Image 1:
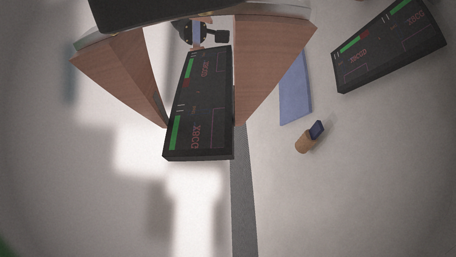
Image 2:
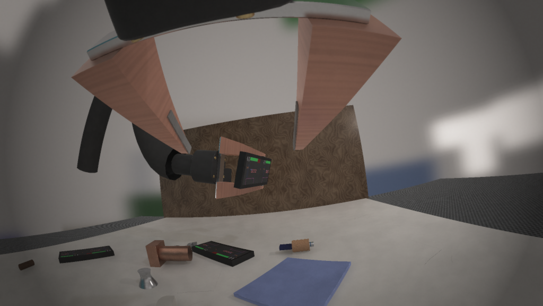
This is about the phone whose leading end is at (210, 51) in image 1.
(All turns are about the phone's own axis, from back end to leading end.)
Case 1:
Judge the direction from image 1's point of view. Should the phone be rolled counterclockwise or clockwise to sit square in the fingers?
clockwise

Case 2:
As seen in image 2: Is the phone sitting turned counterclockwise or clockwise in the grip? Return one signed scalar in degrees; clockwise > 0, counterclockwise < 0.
+7

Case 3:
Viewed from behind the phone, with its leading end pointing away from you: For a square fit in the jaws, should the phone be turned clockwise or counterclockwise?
clockwise

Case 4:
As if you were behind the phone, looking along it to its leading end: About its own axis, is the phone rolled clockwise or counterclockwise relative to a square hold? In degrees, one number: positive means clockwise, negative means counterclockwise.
-7
